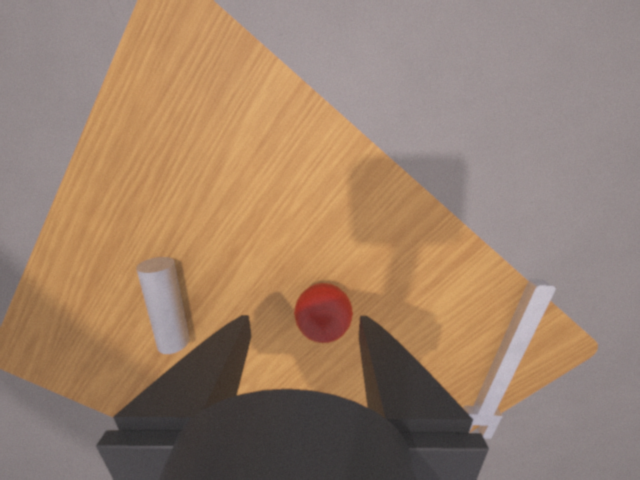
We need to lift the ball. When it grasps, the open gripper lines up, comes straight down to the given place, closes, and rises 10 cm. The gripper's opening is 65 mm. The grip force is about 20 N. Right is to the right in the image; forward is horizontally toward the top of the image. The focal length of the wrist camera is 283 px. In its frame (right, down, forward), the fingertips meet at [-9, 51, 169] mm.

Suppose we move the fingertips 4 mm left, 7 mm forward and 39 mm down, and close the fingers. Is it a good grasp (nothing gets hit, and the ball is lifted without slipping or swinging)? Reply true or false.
false

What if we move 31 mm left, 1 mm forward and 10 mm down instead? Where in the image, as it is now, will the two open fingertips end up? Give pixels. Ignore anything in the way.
[204, 313] and [307, 313]

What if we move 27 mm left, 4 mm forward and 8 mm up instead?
[199, 329] and [313, 330]

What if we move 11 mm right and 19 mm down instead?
[274, 305] and [373, 306]

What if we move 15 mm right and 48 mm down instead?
[284, 282] and [371, 282]

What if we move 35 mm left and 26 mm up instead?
[171, 359] and [297, 360]
